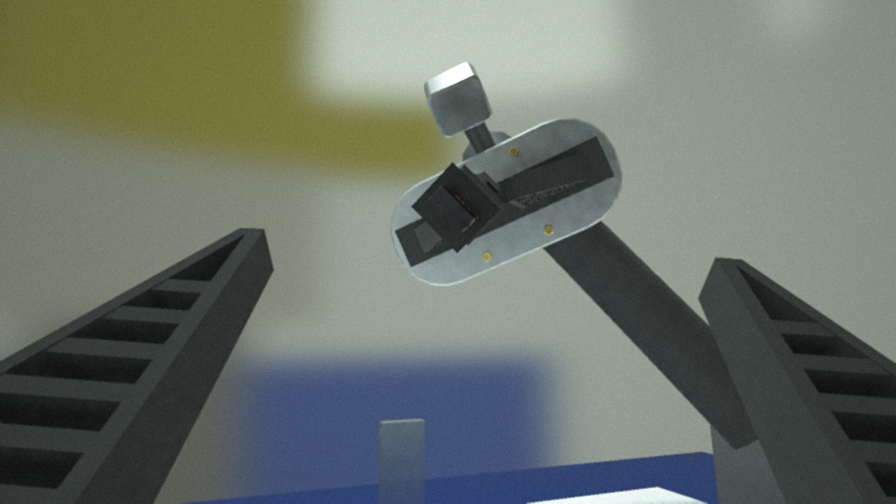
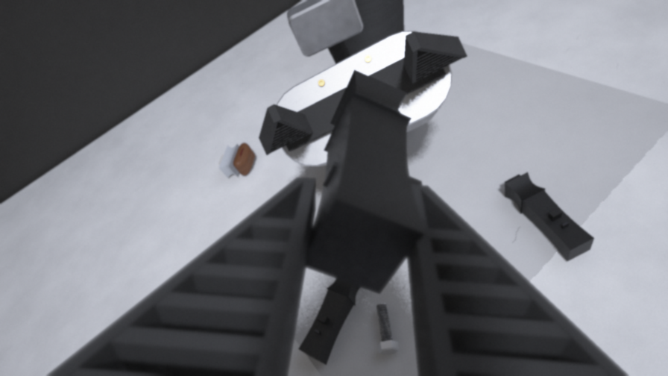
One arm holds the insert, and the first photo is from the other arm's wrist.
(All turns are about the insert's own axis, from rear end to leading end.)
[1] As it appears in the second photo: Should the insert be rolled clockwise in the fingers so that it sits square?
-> No
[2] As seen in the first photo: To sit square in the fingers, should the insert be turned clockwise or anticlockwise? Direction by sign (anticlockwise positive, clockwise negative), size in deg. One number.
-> -20.8
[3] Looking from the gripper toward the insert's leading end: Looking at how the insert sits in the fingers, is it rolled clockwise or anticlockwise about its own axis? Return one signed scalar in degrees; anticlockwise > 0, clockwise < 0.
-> -20.8
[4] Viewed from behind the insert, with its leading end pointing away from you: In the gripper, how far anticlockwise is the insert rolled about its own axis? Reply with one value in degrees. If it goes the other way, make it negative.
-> -20.8
